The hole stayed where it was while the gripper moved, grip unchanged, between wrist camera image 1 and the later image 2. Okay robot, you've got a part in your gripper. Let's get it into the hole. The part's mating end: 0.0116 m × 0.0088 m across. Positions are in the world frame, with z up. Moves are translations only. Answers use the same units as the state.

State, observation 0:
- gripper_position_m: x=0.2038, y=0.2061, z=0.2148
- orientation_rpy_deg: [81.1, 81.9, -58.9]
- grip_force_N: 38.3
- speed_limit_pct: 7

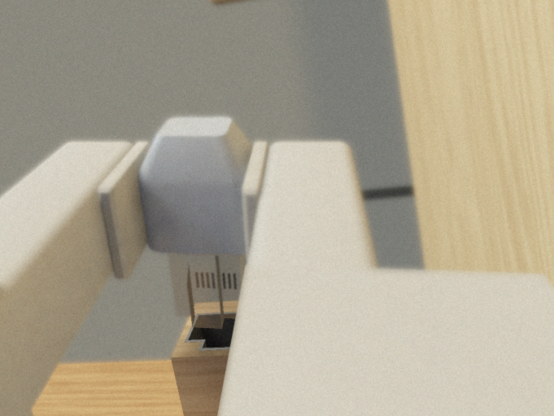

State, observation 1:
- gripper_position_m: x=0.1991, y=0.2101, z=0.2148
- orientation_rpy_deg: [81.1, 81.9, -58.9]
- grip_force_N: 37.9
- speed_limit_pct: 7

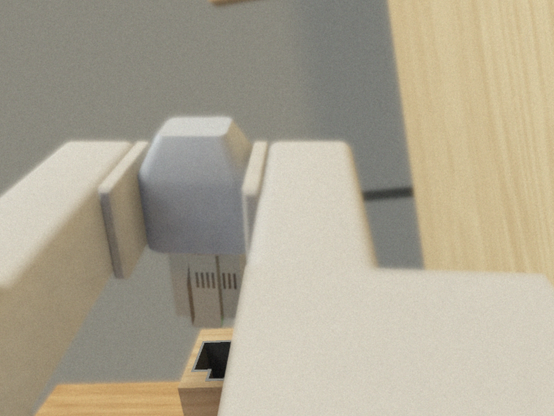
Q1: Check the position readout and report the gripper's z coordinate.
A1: 0.2148 m
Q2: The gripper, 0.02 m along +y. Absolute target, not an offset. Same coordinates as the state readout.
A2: x=0.1991, y=0.2301, z=0.2148
